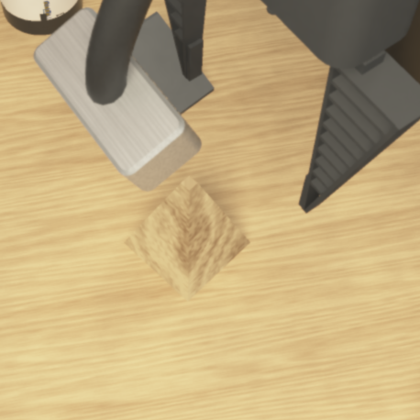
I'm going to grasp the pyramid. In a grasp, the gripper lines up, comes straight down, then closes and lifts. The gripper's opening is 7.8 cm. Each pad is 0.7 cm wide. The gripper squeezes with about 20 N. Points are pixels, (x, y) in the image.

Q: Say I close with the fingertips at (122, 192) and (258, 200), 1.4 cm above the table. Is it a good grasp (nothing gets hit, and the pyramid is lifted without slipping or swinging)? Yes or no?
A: No
